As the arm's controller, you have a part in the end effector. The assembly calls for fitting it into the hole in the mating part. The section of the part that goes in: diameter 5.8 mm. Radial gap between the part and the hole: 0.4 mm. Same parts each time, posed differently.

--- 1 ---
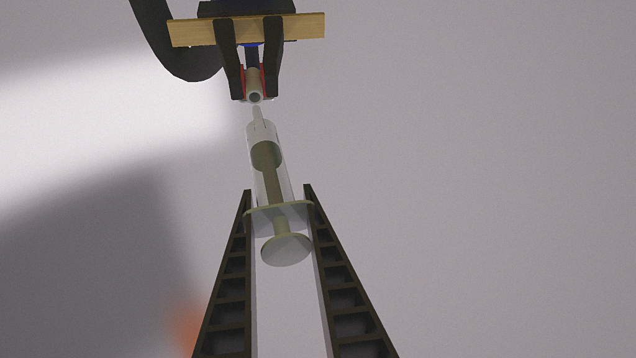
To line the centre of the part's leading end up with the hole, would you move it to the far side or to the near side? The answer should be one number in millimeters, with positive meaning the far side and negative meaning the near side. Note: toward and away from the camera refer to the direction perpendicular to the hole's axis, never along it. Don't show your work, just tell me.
+2.0
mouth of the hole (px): [254, 97]
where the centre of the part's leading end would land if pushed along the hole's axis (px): [254, 94]
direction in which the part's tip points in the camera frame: [-0.24, -0.68, 0.70]

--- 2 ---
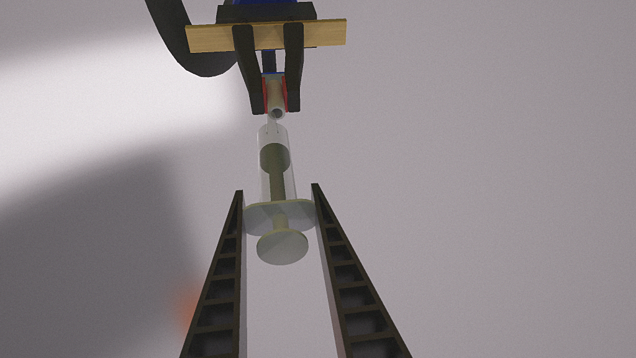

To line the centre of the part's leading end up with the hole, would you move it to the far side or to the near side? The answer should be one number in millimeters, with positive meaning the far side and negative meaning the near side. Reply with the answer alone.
+0.7
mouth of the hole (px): [276, 113]
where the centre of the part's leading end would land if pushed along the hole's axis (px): [270, 112]
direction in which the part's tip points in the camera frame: [-0.14, -0.63, 0.76]

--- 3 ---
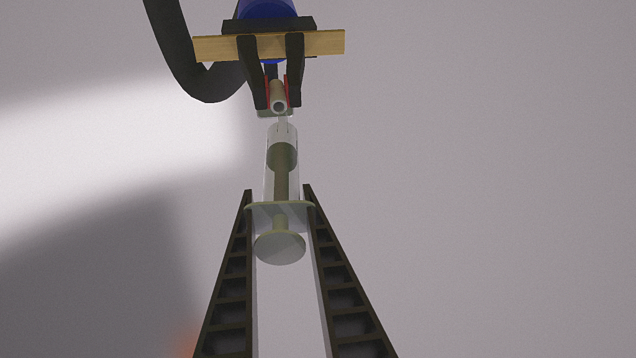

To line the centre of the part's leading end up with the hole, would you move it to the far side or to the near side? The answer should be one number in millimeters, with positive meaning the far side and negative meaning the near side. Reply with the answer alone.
+2.1
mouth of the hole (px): [278, 107]
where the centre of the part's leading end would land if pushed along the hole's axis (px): [281, 103]
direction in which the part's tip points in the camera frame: [-0.06, -0.64, 0.76]

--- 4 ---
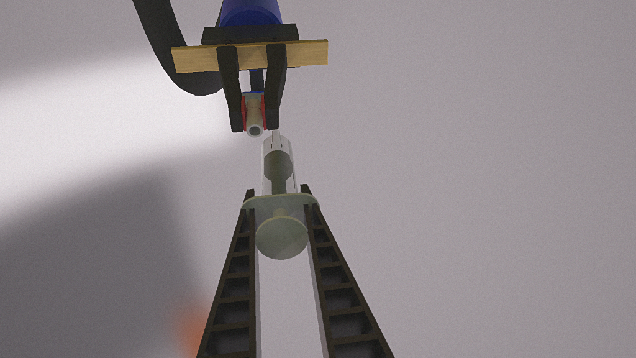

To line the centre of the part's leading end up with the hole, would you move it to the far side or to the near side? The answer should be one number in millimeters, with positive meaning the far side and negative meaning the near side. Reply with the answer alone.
+1.2
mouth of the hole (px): [254, 131]
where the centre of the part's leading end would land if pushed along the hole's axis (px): [275, 128]
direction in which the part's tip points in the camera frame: [-0.12, -0.50, 0.86]

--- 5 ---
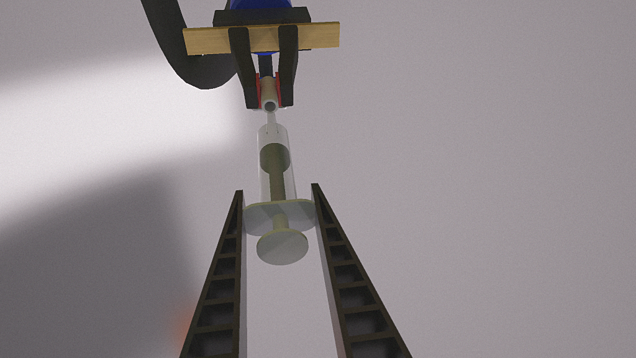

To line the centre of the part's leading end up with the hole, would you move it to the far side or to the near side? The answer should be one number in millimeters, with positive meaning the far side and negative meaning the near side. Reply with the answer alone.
0.0
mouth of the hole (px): [270, 106]
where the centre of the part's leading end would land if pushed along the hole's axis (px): [270, 106]
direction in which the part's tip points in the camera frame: [-0.14, -0.63, 0.76]

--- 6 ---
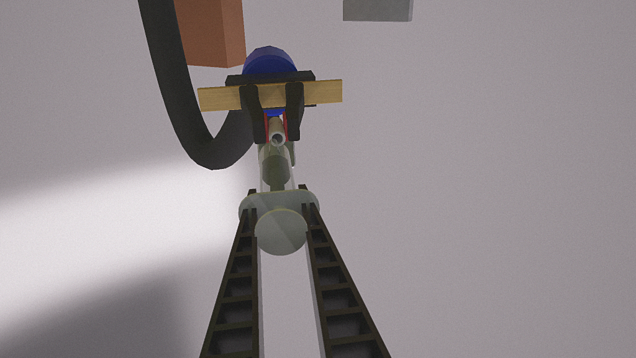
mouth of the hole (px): [277, 138]
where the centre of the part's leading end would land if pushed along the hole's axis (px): [273, 139]
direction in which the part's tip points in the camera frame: [-0.14, -0.42, 0.90]

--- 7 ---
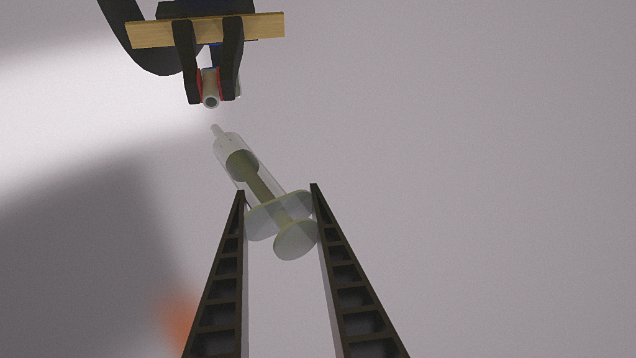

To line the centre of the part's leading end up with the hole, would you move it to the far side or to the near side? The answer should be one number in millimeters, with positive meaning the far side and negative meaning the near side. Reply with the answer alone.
+1.1
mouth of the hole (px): [211, 102]
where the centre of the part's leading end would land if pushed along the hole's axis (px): [213, 100]
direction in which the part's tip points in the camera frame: [-0.51, -0.52, 0.68]

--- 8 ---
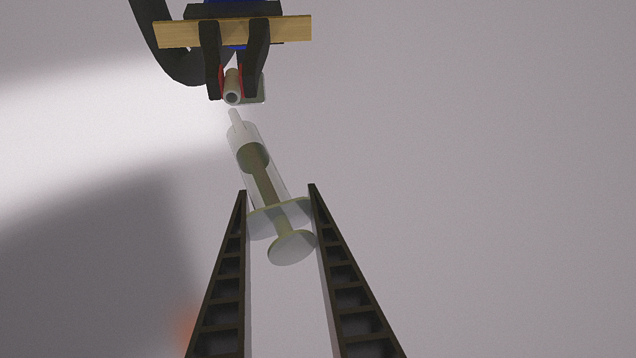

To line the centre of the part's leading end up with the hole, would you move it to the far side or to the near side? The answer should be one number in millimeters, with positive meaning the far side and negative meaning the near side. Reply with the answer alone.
+1.3
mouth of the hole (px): [231, 97]
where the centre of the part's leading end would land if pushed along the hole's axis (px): [233, 95]
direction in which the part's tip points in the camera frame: [-0.39, -0.65, 0.66]
